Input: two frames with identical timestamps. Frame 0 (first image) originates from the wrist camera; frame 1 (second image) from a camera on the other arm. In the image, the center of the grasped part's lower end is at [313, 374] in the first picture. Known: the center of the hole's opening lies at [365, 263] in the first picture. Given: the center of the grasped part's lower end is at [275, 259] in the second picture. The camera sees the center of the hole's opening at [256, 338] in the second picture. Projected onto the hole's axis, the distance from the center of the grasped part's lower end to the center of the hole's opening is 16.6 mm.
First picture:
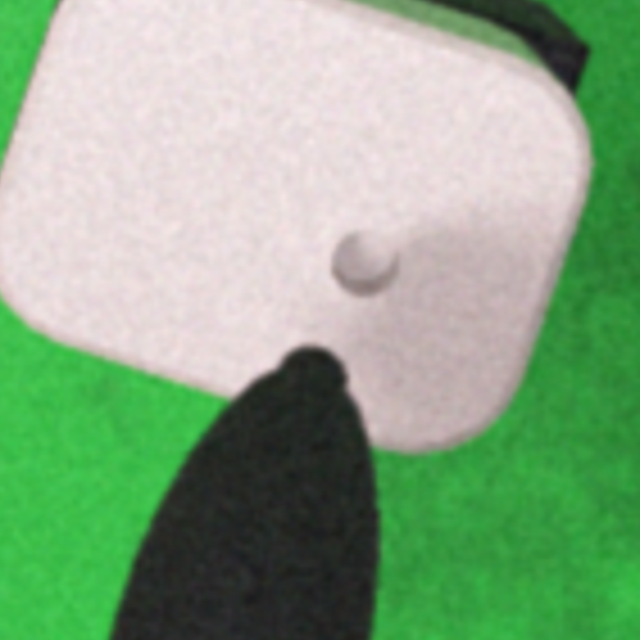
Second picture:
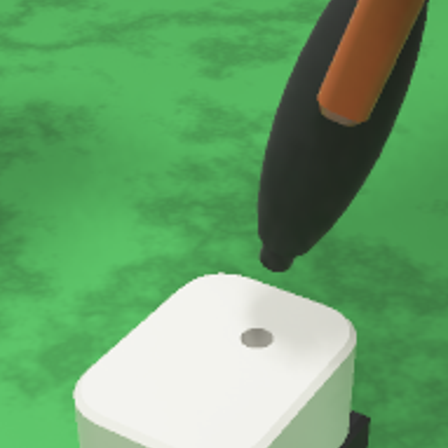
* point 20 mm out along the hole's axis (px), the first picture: [384, 339]
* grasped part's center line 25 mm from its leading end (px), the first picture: [243, 630]
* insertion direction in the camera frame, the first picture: [0.00, -0.05, 1.00]
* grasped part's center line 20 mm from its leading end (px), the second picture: [322, 147]
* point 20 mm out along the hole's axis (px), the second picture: [259, 217]
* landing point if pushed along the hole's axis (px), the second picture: [272, 359]
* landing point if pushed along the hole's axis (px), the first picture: [304, 308]
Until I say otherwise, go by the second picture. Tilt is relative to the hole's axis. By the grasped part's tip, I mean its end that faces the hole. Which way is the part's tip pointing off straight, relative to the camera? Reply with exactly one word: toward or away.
away
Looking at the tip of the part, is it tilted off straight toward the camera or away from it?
Away
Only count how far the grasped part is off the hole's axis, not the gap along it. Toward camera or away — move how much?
4.7 mm away from the camera.
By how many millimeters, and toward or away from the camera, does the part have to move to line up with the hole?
4.7 mm away from the camera.
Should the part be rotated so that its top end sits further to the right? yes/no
no
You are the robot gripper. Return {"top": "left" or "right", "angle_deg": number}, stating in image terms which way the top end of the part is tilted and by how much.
{"top": "right", "angle_deg": 14}
